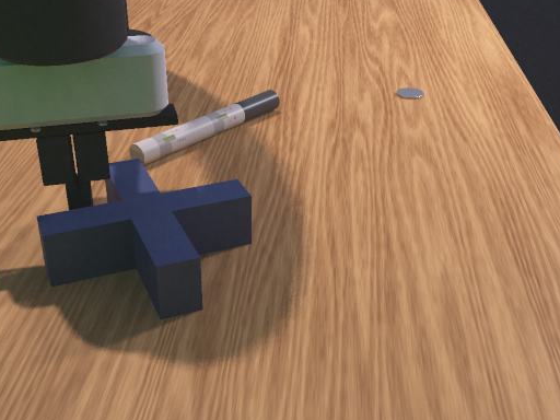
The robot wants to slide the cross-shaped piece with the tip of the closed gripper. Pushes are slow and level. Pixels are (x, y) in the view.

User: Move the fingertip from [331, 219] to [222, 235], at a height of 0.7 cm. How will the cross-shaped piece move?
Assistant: It slides along with almost no turn.
